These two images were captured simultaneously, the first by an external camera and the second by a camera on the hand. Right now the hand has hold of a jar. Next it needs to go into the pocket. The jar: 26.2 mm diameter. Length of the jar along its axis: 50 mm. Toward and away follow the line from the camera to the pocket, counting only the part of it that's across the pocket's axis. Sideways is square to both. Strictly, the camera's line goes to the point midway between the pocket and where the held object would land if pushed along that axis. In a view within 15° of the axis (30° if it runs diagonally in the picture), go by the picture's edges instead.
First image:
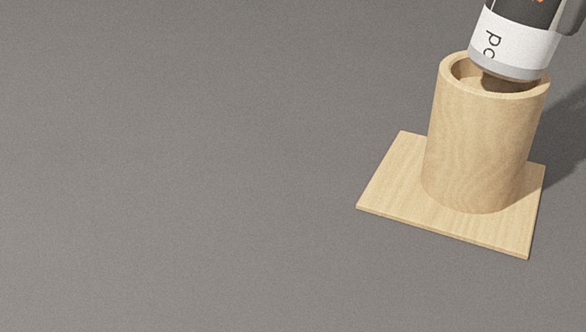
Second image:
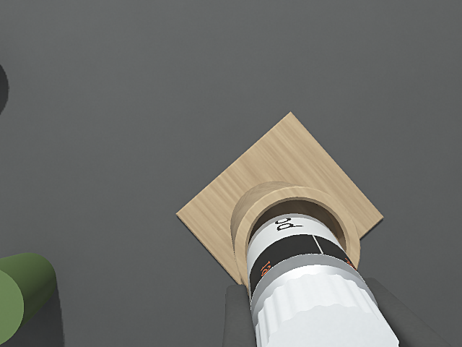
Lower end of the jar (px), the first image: (502, 67)
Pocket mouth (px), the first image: (493, 71)
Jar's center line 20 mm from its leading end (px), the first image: (526, 11)
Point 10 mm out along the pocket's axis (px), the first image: (500, 44)
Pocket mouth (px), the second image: (297, 249)
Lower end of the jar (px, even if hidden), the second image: (291, 255)
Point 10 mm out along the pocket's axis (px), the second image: (304, 256)
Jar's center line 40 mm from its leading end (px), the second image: (319, 335)
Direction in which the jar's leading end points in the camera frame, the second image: [0.01, -0.19, 0.98]
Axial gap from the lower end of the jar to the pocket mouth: 2 mm
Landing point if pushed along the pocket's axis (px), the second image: (290, 253)
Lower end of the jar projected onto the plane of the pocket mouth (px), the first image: (500, 73)
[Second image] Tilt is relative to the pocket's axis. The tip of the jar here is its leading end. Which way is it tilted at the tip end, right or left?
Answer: right
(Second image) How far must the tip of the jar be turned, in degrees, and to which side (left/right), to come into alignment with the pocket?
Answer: 2 degrees, left
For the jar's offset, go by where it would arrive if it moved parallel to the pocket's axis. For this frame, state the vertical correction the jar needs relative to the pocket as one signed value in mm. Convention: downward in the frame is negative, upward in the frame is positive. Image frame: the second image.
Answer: +1 mm
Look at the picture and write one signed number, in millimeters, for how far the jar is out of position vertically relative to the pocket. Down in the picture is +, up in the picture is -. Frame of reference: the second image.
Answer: +1 mm
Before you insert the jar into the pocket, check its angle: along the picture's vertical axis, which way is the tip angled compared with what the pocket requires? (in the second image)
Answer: Up
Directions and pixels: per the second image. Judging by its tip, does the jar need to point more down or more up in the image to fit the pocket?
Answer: down
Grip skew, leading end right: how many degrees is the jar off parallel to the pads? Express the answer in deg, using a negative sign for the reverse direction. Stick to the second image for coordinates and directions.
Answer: 2
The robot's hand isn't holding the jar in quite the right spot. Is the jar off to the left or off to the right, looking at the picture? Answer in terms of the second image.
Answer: It's off to the left.
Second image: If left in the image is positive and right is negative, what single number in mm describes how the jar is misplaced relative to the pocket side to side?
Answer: +2 mm
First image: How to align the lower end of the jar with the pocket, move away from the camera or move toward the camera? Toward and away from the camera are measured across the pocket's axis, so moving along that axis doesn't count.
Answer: Away
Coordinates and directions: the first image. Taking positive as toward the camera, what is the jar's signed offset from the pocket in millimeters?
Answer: +1 mm
